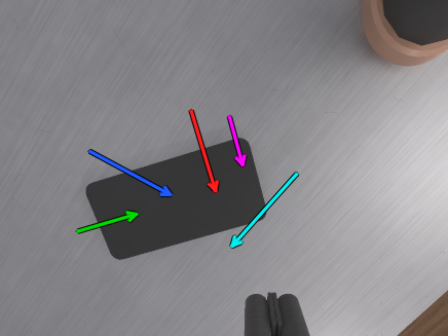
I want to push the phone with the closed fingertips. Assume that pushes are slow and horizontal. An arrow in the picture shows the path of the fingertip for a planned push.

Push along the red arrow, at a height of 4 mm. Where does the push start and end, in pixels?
From [191, 111] to [215, 190]

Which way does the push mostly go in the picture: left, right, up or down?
down

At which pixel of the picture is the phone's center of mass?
[178, 201]

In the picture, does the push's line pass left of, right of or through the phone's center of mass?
Right of it

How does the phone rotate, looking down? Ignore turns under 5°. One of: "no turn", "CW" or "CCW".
CW
